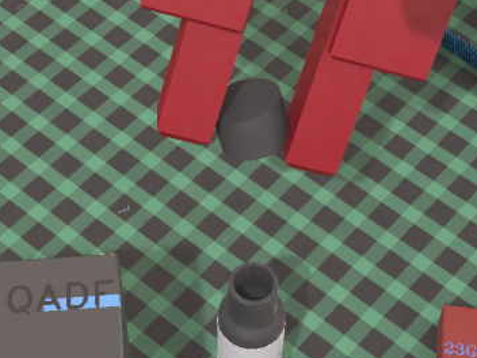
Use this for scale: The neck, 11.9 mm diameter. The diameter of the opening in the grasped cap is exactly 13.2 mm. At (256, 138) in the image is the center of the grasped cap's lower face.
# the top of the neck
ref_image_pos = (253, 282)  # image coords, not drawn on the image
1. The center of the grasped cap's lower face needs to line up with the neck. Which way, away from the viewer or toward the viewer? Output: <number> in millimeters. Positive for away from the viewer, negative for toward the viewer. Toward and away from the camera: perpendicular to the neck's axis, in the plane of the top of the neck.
-33

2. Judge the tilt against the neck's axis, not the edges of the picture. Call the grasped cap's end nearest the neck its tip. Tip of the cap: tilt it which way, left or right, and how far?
16° to the left

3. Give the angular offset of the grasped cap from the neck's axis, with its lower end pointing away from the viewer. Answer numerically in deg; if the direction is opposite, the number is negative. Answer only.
-15

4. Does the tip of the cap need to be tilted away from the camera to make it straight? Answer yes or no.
yes
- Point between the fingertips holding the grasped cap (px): (243, 146)
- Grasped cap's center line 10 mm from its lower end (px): (246, 105)
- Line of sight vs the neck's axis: 32°
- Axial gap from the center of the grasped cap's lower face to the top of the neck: 12 mm
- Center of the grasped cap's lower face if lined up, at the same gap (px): (255, 254)
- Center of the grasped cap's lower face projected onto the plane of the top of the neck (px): (254, 168)
